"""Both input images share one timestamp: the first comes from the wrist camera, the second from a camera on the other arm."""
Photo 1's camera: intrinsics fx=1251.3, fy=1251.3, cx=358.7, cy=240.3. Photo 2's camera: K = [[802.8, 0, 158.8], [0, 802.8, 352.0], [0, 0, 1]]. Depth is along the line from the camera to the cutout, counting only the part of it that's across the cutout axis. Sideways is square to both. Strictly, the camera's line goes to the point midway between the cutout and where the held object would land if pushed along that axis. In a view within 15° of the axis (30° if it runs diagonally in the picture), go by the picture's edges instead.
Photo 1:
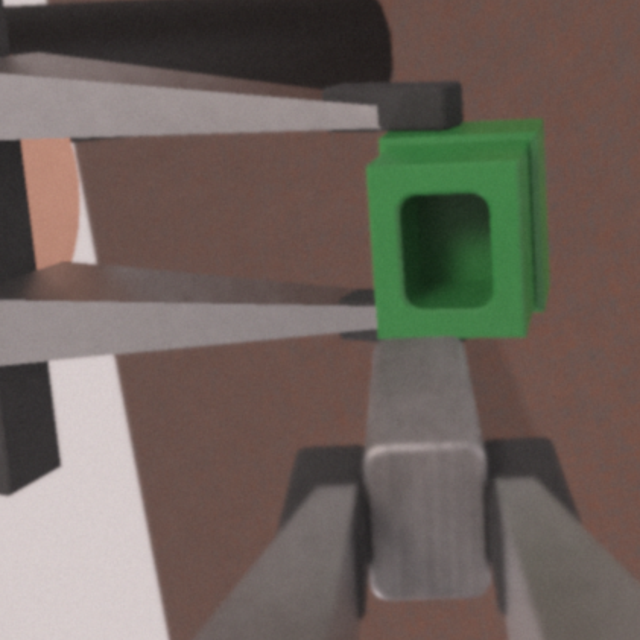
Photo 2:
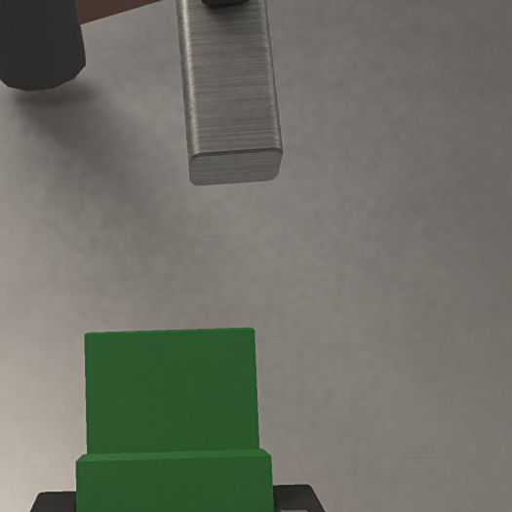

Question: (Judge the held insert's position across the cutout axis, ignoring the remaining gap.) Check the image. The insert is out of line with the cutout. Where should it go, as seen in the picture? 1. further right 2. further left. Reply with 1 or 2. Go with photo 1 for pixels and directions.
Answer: 2
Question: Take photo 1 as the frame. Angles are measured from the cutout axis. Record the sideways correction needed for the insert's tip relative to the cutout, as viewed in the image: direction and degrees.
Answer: Right, 7°
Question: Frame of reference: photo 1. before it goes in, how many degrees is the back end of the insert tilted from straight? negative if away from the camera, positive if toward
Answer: +6°
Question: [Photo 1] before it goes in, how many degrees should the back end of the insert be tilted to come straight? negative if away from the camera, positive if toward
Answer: -6°
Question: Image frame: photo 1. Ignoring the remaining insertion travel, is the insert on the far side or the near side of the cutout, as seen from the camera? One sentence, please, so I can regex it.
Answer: It is on the far side.
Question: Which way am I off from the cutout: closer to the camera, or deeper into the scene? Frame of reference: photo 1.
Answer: Deeper into the scene.
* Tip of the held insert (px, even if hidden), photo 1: [421, 395]
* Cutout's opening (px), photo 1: [446, 252]
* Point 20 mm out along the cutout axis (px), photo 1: [425, 287]
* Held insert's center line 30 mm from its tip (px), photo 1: [425, 485]
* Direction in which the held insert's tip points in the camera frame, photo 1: [0.03, -0.17, 0.98]
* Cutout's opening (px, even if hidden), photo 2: [169, 337]
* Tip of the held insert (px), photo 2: [235, 169]
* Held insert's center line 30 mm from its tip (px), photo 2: [220, 13]
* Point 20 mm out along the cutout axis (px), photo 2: [165, 216]
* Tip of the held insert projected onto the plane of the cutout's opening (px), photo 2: [242, 335]
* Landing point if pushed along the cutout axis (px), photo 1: [449, 332]
